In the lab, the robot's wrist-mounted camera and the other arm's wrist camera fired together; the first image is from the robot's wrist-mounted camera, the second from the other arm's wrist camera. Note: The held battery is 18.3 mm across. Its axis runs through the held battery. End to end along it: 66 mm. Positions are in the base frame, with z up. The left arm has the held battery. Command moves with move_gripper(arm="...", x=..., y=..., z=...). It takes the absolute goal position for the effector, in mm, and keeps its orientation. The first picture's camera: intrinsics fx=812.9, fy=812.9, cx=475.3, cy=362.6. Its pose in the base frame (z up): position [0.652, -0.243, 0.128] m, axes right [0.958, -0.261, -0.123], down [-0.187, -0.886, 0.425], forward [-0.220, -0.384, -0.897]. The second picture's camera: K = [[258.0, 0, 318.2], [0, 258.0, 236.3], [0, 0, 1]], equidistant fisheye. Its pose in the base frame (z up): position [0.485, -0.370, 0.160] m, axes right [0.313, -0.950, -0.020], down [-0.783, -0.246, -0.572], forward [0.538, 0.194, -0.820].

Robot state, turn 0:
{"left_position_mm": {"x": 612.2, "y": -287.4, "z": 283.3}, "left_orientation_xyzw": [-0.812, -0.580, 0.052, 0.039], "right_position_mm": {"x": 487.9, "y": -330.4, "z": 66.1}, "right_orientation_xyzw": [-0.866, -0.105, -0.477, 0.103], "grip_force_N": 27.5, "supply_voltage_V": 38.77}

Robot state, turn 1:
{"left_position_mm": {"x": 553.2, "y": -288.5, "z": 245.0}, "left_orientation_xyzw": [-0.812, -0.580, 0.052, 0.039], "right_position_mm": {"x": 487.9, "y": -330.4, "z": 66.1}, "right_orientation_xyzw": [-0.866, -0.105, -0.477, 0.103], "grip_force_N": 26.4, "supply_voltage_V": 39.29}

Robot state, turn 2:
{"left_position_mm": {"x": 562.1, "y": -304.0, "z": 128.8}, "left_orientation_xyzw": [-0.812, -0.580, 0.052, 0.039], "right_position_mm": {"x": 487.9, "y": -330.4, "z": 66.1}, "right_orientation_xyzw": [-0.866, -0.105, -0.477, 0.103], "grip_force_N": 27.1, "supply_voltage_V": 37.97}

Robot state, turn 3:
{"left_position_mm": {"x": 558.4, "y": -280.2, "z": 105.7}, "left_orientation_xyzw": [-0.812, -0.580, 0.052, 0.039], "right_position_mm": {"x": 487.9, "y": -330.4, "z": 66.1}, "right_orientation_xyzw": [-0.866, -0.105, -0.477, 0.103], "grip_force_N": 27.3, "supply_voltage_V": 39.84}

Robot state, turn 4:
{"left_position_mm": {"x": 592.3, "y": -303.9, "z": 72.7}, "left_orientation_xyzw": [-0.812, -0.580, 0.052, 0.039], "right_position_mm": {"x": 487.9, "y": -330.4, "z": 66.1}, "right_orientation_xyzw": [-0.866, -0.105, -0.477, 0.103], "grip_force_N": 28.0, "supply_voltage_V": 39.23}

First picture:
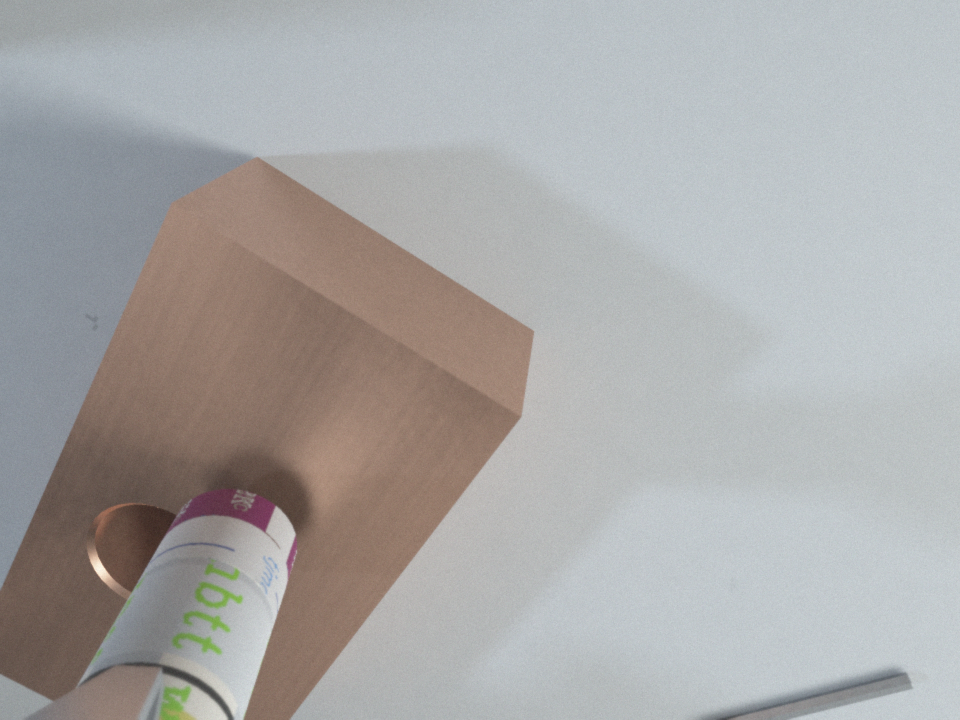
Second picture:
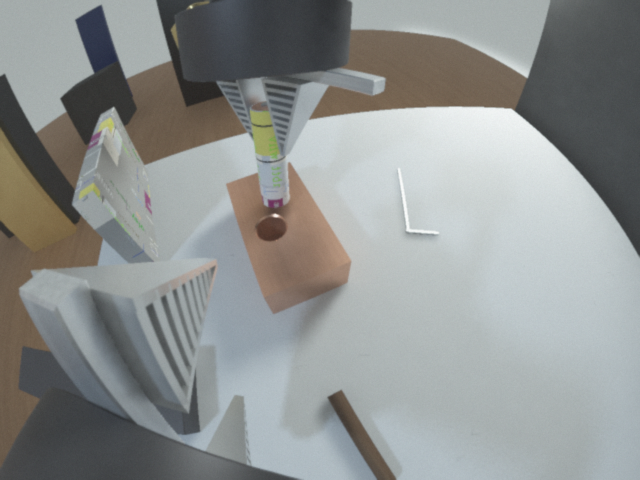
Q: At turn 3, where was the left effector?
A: {"x": 558.4, "y": -280.2, "z": 105.7}
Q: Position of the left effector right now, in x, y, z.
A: {"x": 592.3, "y": -303.9, "z": 72.7}
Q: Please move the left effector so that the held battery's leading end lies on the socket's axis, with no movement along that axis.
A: move_gripper(arm="left", x=572.8, y=-308.4, z=72.7)
